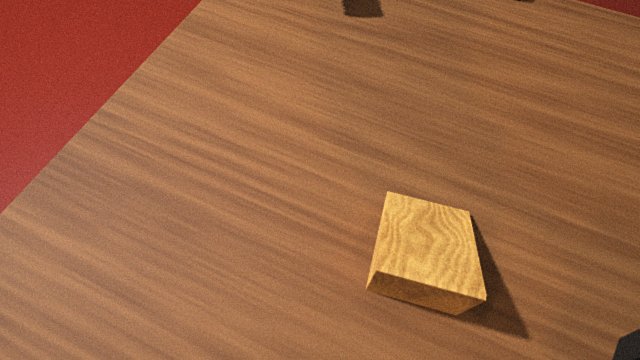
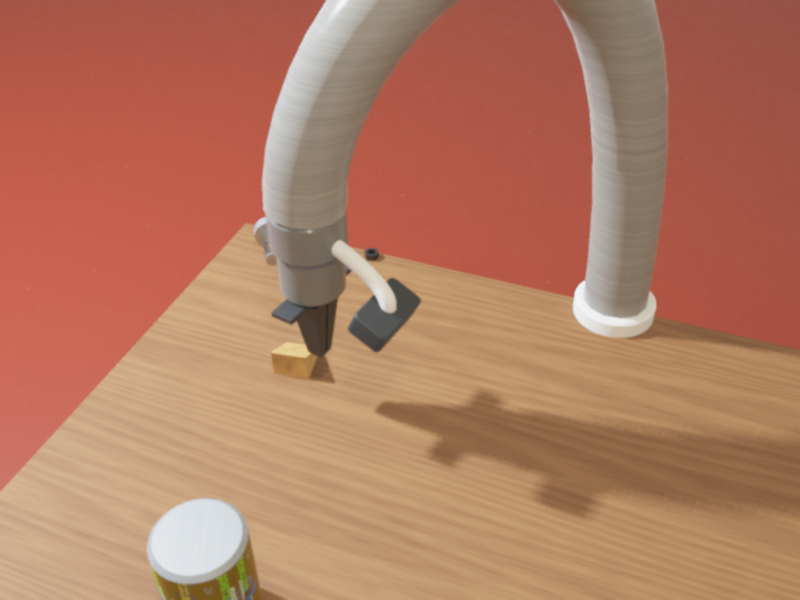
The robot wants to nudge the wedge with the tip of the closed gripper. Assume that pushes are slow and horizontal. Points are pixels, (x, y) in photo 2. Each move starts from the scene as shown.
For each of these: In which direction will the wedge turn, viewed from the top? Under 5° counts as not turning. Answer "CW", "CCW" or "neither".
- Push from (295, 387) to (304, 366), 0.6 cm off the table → CCW
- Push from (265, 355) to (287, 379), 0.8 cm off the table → CCW
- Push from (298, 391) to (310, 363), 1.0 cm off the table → CCW
